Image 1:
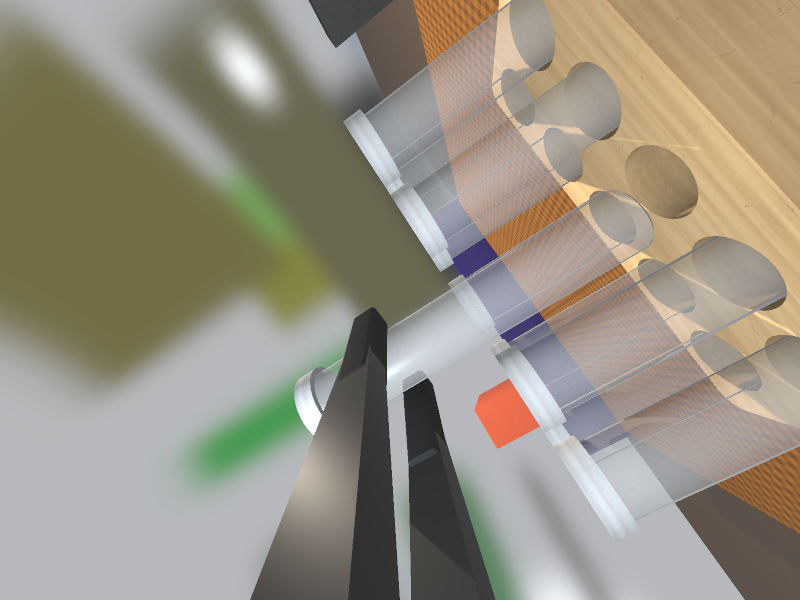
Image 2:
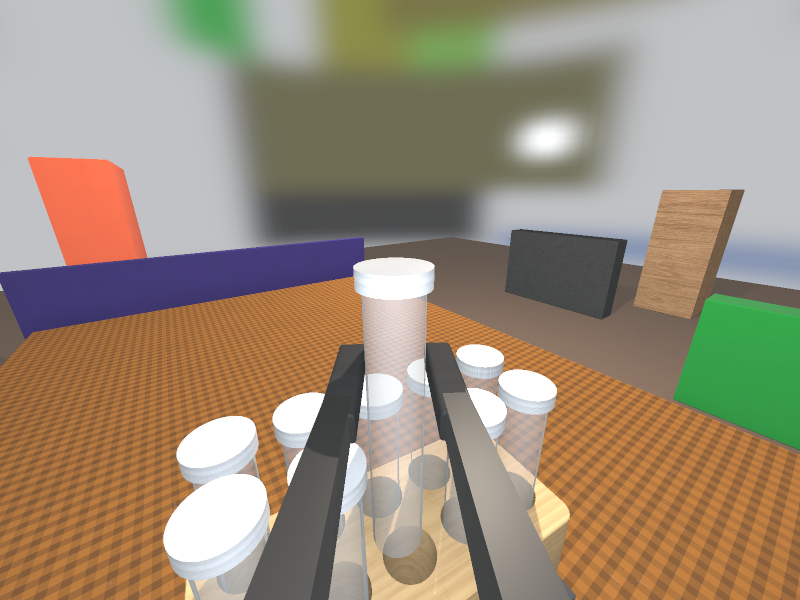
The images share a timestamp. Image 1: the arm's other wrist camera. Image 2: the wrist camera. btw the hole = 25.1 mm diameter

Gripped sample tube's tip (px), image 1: (627, 218)
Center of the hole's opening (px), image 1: (657, 183)
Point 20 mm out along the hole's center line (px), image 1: (596, 221)
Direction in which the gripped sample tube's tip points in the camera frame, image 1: [0.83, -0.54, -0.16]
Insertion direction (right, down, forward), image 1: [0.83, -0.54, -0.16]
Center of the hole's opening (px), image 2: (409, 552)
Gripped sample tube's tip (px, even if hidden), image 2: (397, 533)
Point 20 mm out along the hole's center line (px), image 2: (410, 521)
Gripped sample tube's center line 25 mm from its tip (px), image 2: (397, 492)
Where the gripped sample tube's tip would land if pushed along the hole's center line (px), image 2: (397, 548)
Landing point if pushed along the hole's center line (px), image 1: (658, 199)
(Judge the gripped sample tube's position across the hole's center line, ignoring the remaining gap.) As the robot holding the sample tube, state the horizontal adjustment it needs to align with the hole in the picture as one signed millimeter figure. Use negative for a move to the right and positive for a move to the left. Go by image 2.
-5.6 mm
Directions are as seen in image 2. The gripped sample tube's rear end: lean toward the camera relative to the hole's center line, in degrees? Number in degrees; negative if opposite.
0.0
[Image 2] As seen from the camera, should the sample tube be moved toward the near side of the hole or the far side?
near
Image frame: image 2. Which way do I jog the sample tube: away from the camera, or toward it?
toward
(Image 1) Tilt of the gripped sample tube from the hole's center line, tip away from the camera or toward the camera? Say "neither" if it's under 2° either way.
neither
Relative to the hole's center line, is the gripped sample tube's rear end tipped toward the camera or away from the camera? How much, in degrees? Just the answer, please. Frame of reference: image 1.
0.0°
